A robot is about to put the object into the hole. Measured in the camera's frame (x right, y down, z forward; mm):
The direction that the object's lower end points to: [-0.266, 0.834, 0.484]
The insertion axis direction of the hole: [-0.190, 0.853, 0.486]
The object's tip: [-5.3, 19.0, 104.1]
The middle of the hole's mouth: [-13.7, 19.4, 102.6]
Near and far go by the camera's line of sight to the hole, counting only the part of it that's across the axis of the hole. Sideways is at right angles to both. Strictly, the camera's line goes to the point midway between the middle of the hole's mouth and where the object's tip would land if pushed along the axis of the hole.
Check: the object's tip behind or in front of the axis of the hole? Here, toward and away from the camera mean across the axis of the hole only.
behind

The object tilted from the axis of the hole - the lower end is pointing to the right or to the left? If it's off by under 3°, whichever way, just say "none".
left

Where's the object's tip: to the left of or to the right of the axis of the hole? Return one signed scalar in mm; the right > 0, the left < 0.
+8

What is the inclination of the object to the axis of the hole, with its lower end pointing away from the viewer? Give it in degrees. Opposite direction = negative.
0
